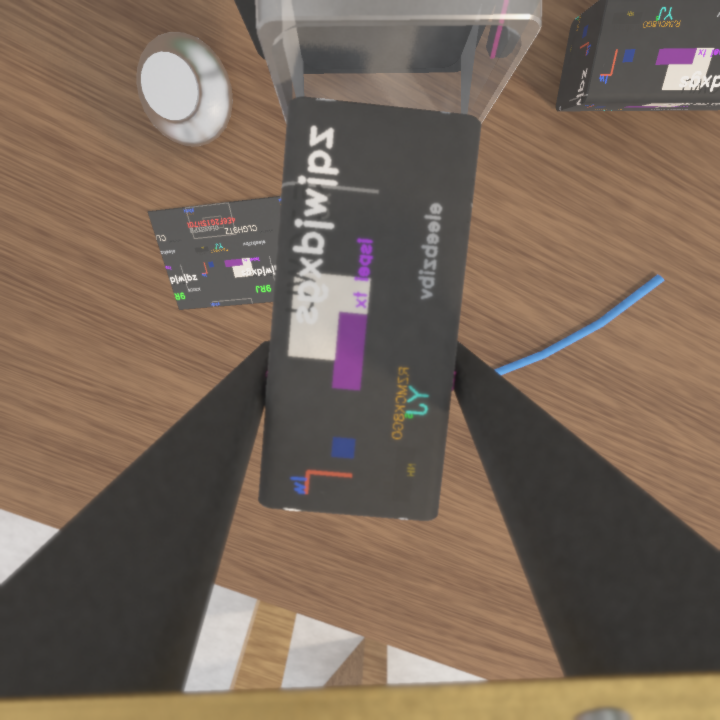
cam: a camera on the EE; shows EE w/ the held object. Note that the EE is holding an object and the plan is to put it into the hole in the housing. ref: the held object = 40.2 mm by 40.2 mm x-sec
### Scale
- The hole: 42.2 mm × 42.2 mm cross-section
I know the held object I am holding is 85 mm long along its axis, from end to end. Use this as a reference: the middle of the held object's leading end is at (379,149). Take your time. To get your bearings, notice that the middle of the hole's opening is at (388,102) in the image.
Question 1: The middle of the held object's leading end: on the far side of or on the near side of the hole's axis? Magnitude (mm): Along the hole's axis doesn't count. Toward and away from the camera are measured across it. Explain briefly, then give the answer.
Tip at (379,149), hole at (388,102)
Gap along the axis ≈ 6.9 mm
Pushed straight in, it lands at (379,120)
Its miss has a component of 16.8 px to the far side
Scale that way ≈ 2.29 px/mm
Offset = 16.8 / 2.29 = 7.3 mm
Final answer: 7.3 mm to the far side
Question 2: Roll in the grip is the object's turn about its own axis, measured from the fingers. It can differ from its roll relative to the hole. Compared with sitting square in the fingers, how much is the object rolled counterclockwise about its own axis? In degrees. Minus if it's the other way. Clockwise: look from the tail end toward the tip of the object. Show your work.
Across its tip, its midline runs from (301,141) to (457,157)
Square in the fingers, that would run from (301,141) to (457,157)
So it's rolled about 0°
Final answer: 0
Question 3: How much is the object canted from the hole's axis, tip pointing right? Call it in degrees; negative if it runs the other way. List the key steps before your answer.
Tip at (379,149)
50 mm back along its center line: (361,350)
If it were straight, that would be at (383,350)
The difference has a component of 22.0 px left
At about 3.89 px/mm, that's 22.0 / 3.89 = 5.7 mm
Its tail end leans asin(5.7 / 50) = 7° that way, so its tip points right
Final answer: 7
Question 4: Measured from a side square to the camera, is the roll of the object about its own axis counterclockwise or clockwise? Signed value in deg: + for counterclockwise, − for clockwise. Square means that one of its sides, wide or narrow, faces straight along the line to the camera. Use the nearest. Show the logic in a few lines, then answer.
Across its tip, its midline runs from (301,141) to (457,157)
Square to the camera, that would run from (301,142) to (458,156)
So it's rolled about 2° clockwise
Final answer: -2
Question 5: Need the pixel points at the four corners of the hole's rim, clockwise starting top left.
(278,35), (518,33), (456,144), (306,146)
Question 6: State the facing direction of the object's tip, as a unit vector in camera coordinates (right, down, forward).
[0.09, -0.99, -0.08]
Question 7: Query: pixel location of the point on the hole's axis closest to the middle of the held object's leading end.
(388,134)
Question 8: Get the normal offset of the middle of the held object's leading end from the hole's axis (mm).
7.7
